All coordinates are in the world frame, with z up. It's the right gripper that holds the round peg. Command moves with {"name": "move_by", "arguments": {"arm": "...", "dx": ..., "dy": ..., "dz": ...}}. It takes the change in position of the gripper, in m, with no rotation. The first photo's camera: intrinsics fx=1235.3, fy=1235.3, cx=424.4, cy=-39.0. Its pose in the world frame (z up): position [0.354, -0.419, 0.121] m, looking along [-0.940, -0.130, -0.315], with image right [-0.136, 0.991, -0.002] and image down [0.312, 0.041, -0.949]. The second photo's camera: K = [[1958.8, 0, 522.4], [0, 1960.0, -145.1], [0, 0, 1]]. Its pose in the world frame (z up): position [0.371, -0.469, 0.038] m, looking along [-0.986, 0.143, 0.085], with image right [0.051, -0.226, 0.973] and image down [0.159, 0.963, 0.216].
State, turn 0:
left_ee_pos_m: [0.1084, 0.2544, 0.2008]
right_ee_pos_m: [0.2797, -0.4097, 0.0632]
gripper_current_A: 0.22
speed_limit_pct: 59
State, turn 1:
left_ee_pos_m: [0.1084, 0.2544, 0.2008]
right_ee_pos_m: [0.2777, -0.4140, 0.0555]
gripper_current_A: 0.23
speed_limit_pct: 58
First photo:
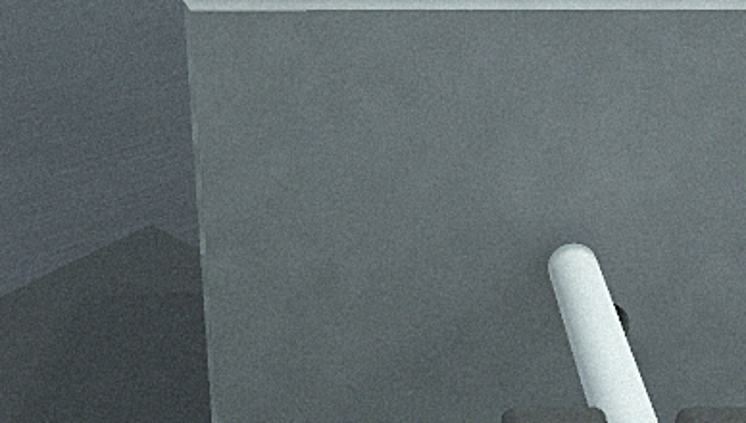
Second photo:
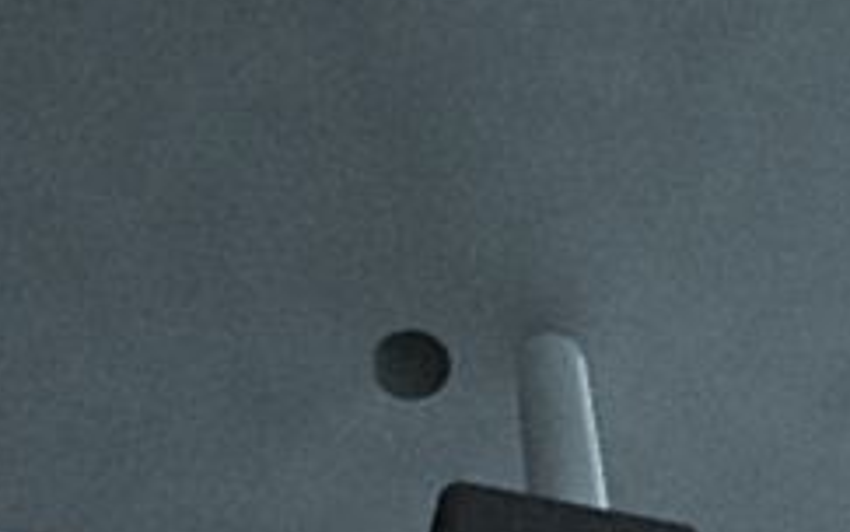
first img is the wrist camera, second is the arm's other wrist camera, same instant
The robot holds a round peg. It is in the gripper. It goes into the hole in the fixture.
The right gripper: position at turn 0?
[0.2797, -0.4097, 0.0632]
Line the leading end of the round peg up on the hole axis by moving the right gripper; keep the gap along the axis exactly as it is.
{"name": "move_by", "arguments": {"arm": "right", "dx": -0.0005, "dy": 0.0035, "dz": -0.0084}}
